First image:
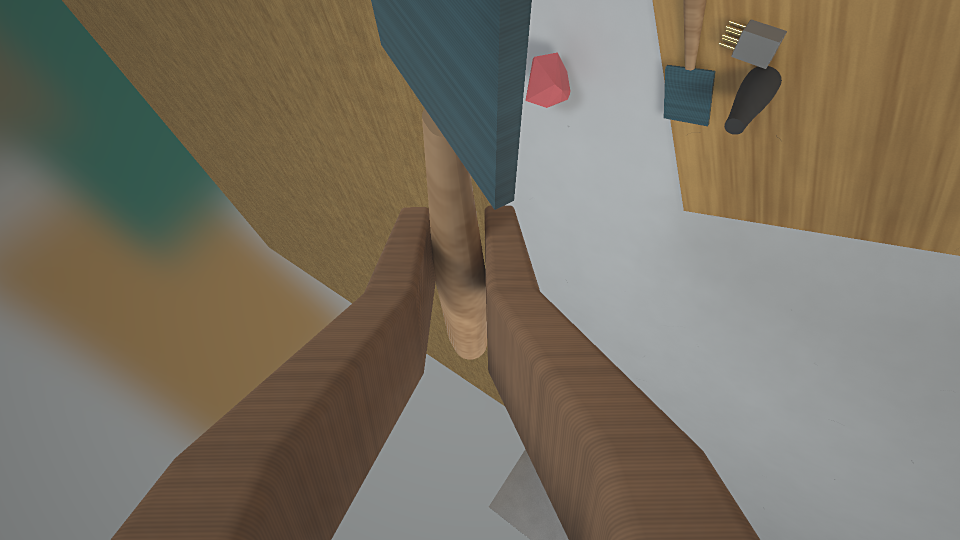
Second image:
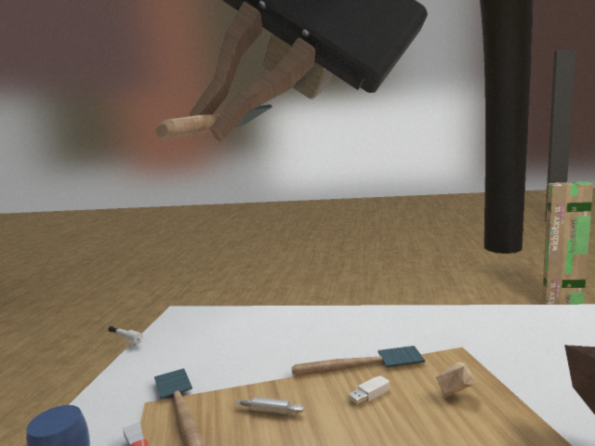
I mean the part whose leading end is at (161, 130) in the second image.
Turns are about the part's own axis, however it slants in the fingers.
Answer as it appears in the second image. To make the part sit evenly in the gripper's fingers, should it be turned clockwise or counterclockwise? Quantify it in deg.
counterclockwise, 29°
